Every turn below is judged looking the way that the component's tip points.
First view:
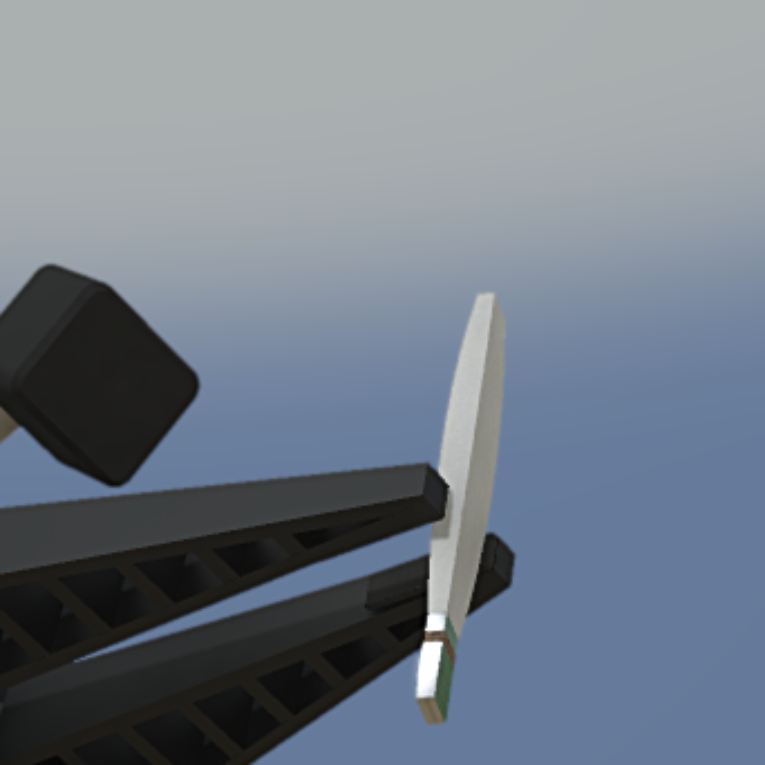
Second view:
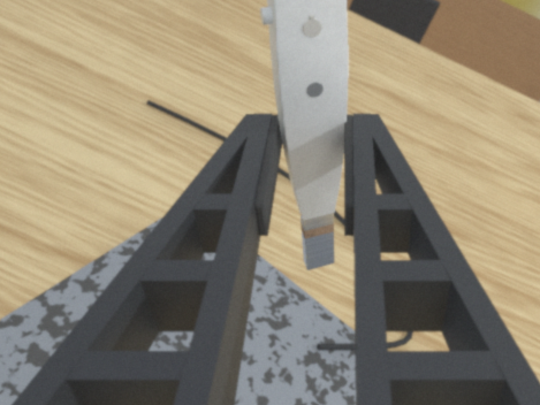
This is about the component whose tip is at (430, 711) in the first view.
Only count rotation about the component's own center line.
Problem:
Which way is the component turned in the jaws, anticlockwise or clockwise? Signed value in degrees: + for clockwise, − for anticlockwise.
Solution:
-19
